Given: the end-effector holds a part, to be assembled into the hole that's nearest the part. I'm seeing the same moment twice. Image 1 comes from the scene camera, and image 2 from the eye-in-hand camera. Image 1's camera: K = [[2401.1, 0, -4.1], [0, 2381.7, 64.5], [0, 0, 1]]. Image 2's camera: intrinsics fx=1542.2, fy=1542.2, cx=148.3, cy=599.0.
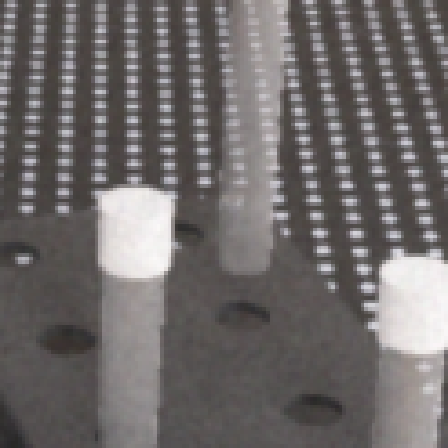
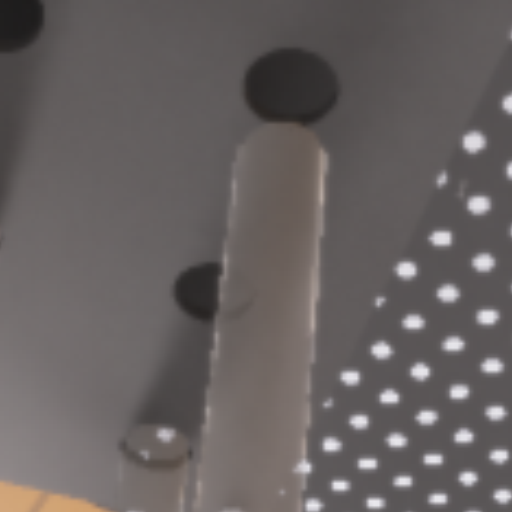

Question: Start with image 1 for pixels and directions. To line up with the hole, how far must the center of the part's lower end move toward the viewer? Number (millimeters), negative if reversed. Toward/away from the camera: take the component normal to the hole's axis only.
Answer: -0.2

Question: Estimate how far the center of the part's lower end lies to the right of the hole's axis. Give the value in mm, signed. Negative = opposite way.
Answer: -0.2

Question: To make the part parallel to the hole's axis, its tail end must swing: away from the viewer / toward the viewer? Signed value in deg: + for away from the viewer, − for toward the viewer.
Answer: 0

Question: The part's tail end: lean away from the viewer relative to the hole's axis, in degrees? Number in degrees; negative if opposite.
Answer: 0

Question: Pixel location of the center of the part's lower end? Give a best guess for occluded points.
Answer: [242, 264]

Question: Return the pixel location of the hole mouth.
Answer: [240, 315]

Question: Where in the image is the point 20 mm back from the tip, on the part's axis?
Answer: [248, 165]

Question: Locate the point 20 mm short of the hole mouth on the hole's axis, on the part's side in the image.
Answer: [246, 219]

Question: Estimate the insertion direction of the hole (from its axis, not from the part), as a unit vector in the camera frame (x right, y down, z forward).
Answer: [-0.01, 0.92, 0.40]

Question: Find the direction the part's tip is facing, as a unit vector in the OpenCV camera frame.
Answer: [-0.01, 0.92, 0.40]

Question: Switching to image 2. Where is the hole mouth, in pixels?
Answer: [290, 89]

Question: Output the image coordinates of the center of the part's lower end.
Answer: [281, 154]

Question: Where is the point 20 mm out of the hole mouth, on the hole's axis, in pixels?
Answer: [278, 212]

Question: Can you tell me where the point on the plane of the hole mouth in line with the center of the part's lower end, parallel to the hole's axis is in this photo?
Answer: [287, 88]

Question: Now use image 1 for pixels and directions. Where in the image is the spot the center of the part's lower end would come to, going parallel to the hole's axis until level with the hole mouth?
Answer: [239, 316]
